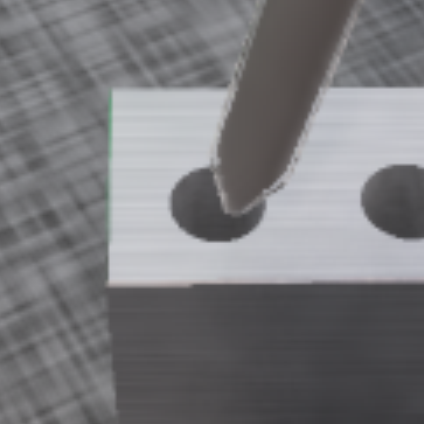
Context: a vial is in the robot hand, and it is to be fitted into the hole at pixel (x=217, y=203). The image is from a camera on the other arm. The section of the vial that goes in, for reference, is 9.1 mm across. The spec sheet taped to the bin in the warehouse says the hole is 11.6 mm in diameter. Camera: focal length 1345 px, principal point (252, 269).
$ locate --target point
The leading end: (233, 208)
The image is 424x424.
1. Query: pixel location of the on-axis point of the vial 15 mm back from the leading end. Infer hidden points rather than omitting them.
(267, 116)
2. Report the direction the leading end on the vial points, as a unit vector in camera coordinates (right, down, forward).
[-0.24, 0.58, 0.78]
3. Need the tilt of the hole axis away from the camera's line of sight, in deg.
37.7
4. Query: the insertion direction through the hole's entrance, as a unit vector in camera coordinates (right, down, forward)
[-0.04, 0.57, 0.82]
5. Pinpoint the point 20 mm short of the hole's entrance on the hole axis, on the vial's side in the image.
(221, 89)
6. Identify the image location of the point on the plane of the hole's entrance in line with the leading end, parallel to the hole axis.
(230, 263)
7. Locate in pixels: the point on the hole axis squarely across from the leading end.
(219, 145)
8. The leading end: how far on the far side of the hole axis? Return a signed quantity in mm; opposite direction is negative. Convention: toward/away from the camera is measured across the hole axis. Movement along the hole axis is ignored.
-8.8
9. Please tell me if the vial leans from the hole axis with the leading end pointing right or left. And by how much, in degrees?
11.5° left
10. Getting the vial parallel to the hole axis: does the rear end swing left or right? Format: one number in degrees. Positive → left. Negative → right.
11.5
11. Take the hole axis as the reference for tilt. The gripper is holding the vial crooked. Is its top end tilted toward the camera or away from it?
away
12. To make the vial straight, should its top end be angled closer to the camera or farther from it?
It should be angled closer to the camera.
